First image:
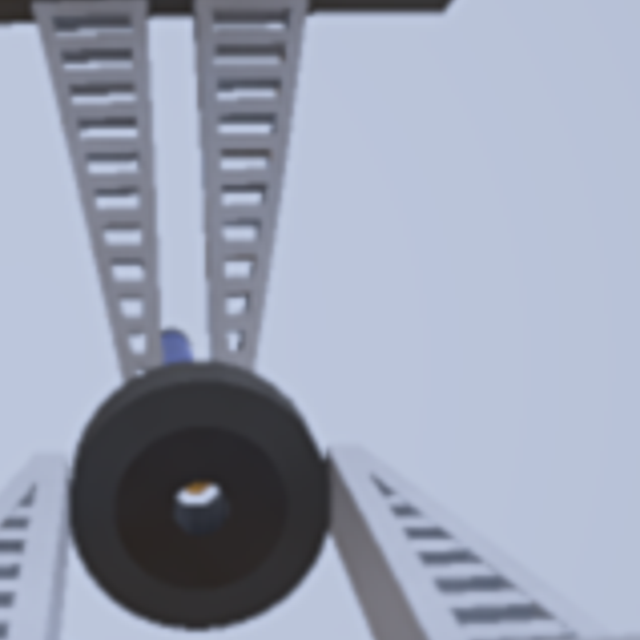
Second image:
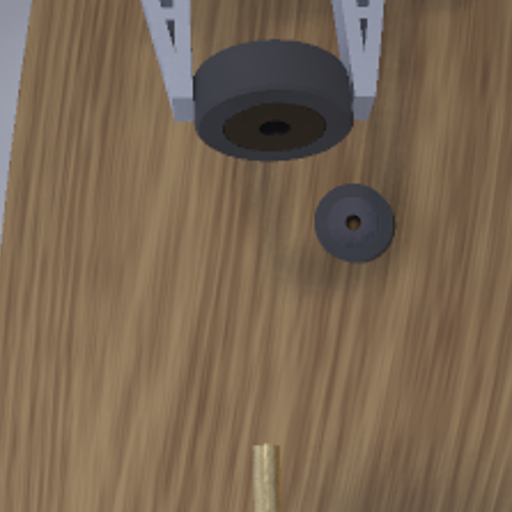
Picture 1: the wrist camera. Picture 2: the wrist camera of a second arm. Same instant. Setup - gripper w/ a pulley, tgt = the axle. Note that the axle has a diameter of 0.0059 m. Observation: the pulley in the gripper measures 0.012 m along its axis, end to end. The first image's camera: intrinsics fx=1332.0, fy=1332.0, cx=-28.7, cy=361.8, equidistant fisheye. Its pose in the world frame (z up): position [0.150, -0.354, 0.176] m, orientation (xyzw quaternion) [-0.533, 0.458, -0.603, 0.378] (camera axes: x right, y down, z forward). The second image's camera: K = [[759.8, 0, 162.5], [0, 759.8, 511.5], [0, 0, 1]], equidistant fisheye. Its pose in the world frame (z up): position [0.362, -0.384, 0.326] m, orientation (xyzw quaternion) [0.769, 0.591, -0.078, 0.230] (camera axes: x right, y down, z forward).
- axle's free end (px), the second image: (266, 445)
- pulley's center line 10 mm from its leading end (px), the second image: (271, 89)
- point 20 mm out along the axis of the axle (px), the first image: (203, 517)
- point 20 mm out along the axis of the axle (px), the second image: (263, 355)
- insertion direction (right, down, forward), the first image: [0.10, -0.23, 0.97]
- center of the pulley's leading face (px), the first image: (195, 480)
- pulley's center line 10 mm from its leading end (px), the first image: (200, 505)
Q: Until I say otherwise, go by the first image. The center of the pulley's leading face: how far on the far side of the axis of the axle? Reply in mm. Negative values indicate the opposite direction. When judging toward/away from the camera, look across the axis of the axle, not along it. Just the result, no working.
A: -21.4
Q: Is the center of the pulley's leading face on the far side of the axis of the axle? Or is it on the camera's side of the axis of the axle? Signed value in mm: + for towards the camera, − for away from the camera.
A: 21.4
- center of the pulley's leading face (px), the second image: (274, 128)
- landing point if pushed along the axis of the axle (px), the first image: (174, 367)
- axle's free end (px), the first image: (196, 480)
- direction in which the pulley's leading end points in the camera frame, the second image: [0.02, 1.00, -0.01]
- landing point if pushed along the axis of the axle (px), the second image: (291, 435)
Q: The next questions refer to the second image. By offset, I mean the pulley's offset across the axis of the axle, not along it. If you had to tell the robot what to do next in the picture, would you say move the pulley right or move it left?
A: I'd say move it left.
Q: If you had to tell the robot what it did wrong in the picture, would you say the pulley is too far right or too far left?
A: I'd say it's too far right.
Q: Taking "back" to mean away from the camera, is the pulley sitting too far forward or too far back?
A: too far forward
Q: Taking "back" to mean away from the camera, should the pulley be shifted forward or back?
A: back
